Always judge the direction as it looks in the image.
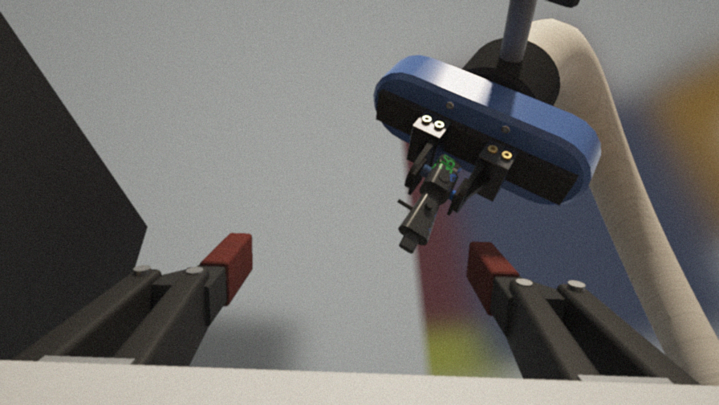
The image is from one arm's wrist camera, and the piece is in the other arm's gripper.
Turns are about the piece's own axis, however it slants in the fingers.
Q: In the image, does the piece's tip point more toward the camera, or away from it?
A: toward
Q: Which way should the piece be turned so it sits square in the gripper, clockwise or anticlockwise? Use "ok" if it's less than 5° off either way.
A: anticlockwise
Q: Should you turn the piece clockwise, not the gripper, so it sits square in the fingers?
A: no
